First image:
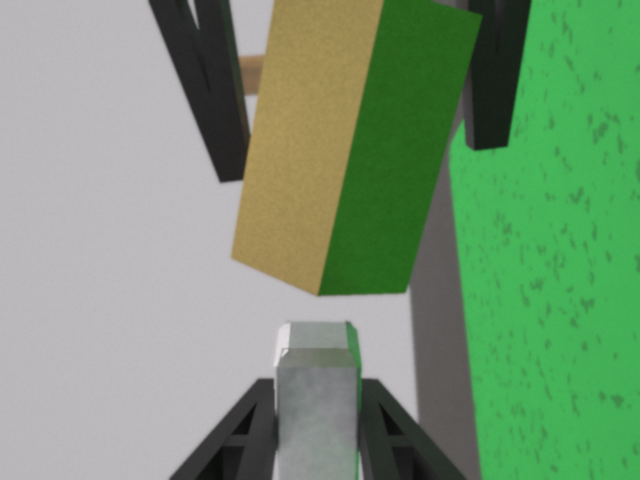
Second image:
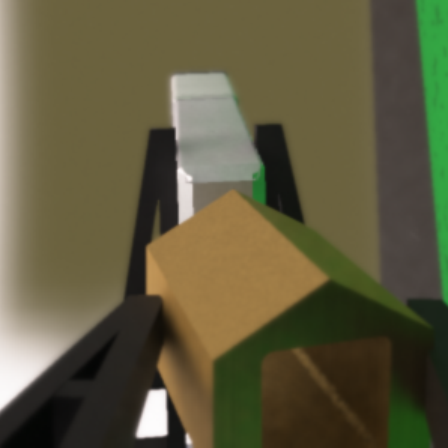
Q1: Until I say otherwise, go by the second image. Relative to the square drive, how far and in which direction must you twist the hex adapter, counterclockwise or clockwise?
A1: Twist it 2° counterclockwise.

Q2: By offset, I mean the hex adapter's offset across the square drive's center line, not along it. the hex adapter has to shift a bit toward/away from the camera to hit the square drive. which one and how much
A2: toward, 5.7 mm

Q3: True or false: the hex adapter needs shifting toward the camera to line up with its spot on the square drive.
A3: True

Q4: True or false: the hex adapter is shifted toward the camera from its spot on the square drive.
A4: False

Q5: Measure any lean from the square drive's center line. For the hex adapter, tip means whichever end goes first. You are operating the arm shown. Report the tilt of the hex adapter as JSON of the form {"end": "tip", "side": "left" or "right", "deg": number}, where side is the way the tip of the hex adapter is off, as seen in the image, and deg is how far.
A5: {"end": "tip", "side": "left", "deg": 11}

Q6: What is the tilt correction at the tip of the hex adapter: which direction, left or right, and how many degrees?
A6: Right, 11°

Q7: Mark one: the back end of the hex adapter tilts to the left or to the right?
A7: right
